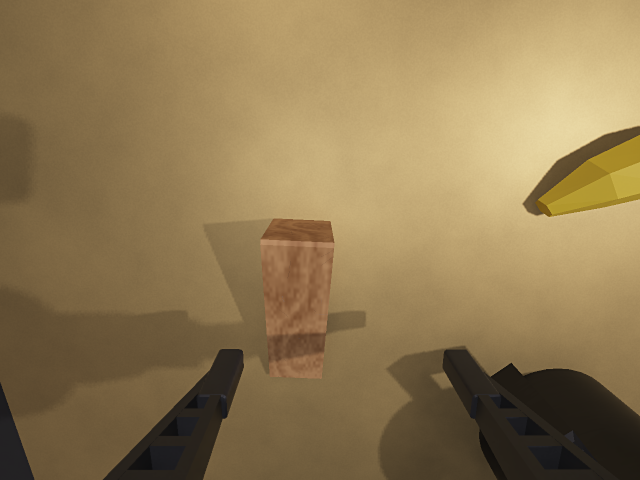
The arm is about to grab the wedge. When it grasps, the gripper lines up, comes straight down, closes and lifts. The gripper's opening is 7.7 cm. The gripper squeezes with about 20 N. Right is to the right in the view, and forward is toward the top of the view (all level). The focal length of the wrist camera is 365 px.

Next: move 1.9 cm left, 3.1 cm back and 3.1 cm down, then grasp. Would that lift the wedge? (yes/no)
no

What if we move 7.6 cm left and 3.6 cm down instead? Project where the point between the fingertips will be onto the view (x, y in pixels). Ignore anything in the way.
[180, 318]

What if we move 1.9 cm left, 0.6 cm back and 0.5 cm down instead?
[294, 366]
